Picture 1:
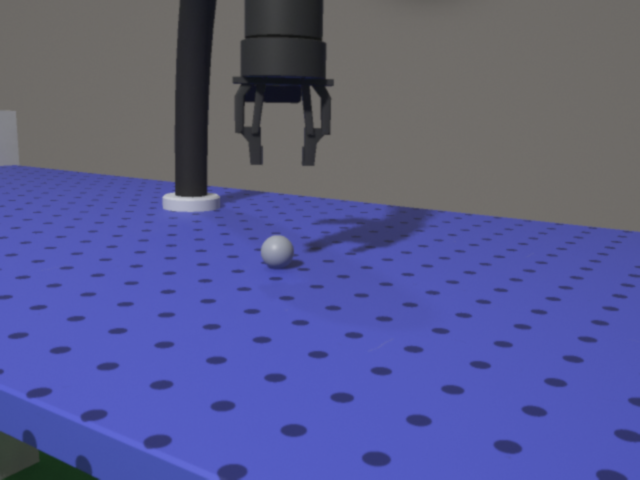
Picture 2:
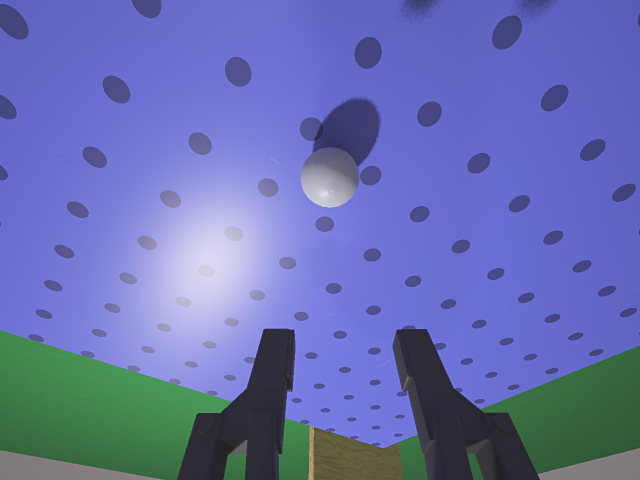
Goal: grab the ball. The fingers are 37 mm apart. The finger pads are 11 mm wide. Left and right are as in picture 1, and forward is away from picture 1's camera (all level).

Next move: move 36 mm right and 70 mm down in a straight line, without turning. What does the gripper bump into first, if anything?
Nothing
